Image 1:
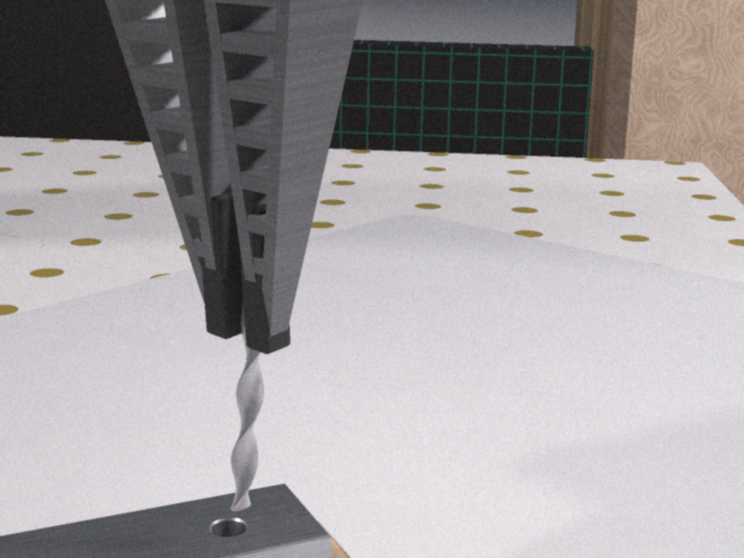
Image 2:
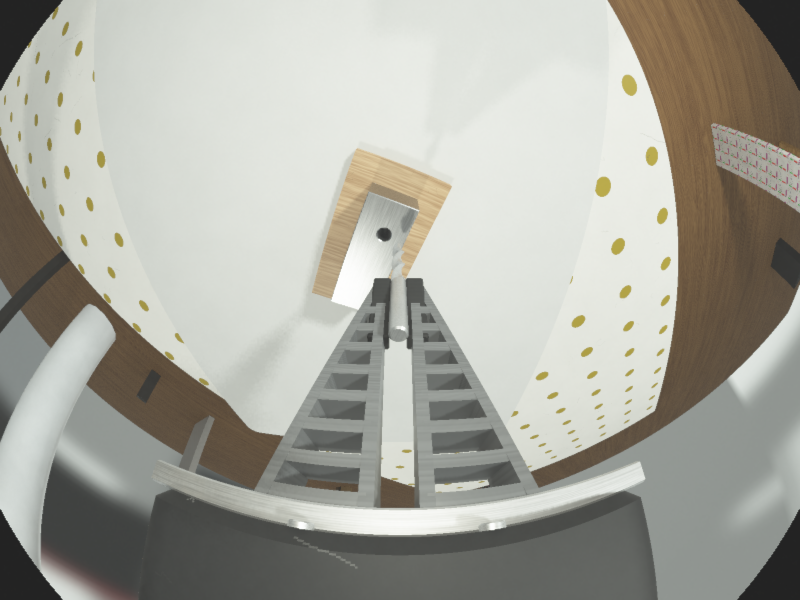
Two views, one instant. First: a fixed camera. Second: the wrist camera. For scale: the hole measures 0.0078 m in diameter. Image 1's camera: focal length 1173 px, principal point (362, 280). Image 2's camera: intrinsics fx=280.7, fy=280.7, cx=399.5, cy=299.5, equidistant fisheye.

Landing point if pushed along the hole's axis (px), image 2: (398, 239)
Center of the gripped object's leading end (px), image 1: (240, 506)
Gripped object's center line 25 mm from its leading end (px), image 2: (398, 267)
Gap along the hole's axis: 0.90 cm
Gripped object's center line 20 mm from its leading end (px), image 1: (247, 417)
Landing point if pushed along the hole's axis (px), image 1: (241, 544)
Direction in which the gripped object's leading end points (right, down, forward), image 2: [-0.01, -0.52, 0.86]
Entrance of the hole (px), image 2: (384, 234)
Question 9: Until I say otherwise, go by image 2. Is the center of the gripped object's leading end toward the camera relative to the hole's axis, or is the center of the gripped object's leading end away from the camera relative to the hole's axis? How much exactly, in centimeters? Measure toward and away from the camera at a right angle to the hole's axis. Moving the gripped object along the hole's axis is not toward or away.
Away, 0.25 cm
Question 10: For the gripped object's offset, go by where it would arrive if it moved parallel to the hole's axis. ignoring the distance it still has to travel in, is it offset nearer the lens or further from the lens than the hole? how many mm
further from the lens, 2.5 mm
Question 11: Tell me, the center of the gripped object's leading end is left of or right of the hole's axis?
Right
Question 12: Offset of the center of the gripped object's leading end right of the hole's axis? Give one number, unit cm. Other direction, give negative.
0.78
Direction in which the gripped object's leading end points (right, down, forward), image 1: [-0.10, 0.97, 0.21]
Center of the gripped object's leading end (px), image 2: (398, 247)
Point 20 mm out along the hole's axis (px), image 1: (227, 444)
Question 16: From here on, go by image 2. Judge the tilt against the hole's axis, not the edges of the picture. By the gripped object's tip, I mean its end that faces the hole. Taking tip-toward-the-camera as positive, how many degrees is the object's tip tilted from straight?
-6 degrees
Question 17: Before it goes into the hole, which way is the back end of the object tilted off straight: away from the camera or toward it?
The back end is tilted 6° toward the camera.
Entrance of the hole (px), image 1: (228, 527)
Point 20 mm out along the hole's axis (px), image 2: (381, 251)
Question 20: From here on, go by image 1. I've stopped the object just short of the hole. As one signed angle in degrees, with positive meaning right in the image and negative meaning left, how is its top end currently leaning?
5°
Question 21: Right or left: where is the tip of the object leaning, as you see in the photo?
left
